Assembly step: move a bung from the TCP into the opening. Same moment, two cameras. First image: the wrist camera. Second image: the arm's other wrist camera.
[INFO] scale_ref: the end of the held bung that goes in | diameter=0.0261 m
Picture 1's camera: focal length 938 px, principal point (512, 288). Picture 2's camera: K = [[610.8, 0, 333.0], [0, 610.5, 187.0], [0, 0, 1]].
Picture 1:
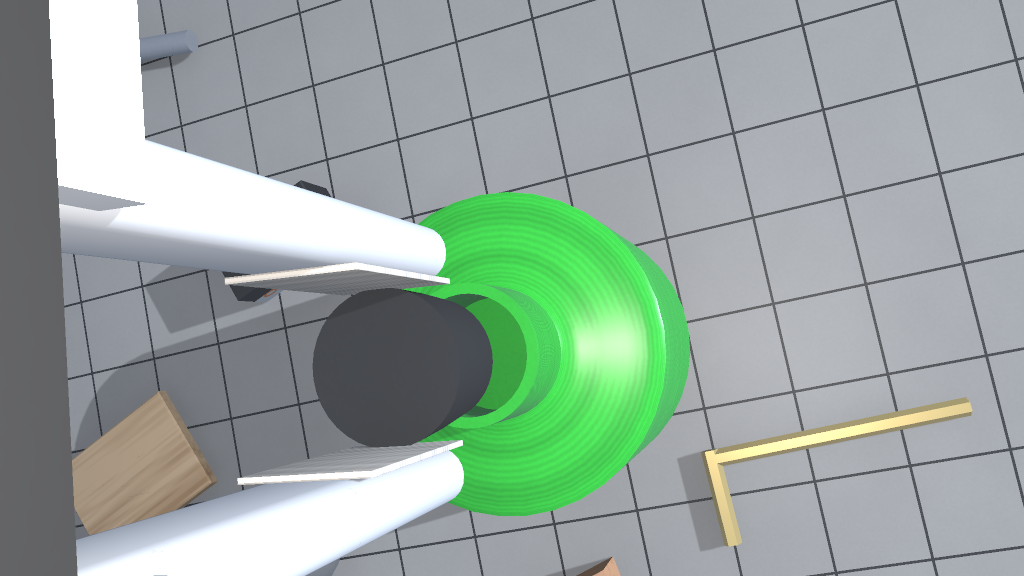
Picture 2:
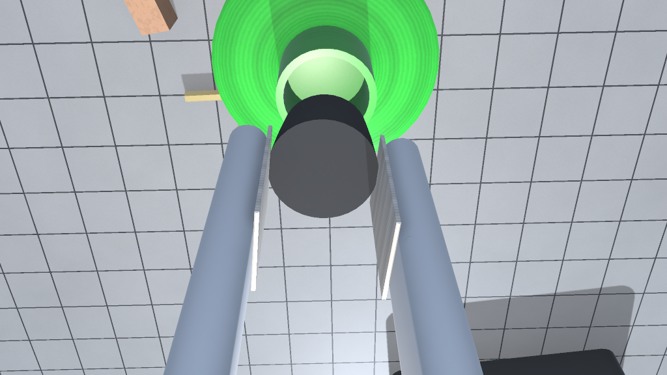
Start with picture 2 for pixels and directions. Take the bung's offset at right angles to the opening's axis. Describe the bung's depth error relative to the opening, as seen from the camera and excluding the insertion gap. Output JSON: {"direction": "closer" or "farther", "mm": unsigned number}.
{"direction": "farther", "mm": 0.9}
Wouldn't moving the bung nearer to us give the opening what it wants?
Yes
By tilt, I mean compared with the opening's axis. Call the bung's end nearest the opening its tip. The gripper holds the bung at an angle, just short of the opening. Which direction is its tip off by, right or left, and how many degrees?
Right, 2 degrees
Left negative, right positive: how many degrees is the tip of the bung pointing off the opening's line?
2°
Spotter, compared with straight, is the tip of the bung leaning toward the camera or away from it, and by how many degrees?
Away from the camera, 3°
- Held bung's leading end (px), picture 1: (434, 360)
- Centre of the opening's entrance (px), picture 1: (467, 355)
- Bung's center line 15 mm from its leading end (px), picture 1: (401, 365)
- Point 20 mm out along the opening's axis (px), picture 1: (435, 357)
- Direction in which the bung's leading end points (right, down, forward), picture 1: [0.31, 0.01, 0.95]
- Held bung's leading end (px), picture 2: (324, 134)
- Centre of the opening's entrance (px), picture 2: (326, 97)
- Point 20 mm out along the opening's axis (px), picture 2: (326, 126)
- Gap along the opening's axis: 23.4 mm
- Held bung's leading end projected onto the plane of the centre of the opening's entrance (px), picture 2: (324, 100)
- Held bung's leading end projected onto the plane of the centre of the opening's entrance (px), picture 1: (471, 357)
